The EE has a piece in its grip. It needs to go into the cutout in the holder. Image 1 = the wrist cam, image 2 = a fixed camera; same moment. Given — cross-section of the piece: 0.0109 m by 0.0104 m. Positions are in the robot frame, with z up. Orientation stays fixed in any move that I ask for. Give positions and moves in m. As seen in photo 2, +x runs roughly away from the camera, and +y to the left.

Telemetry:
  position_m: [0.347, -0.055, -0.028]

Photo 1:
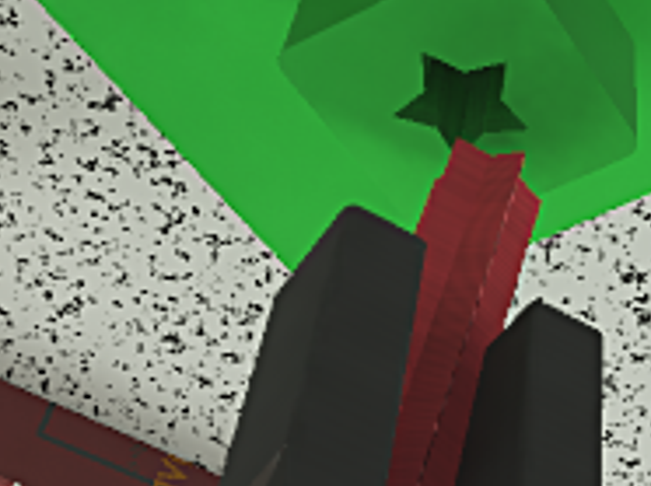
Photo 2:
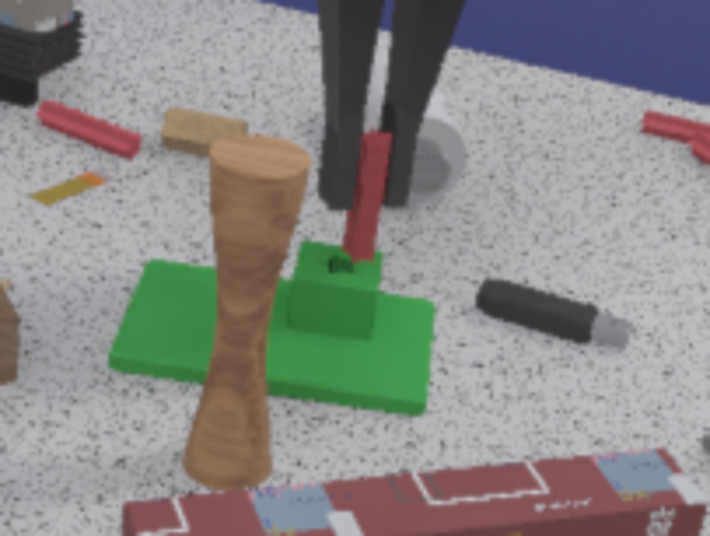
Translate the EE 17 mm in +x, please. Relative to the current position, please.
[0.017, 0.000, 0.000]
